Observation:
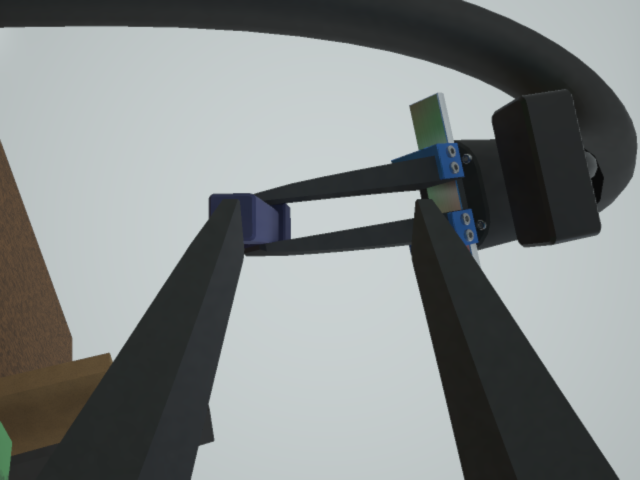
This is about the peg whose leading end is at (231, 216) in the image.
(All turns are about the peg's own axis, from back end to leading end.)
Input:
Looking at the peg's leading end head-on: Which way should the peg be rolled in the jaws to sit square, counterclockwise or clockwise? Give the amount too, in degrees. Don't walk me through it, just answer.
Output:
11° counterclockwise
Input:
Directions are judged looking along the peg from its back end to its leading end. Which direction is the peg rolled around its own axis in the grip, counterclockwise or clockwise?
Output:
Counterclockwise
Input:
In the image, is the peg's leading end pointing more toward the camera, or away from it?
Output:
Toward
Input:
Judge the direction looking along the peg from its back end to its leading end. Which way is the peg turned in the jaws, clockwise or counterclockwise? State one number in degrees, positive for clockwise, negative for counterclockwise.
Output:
-11
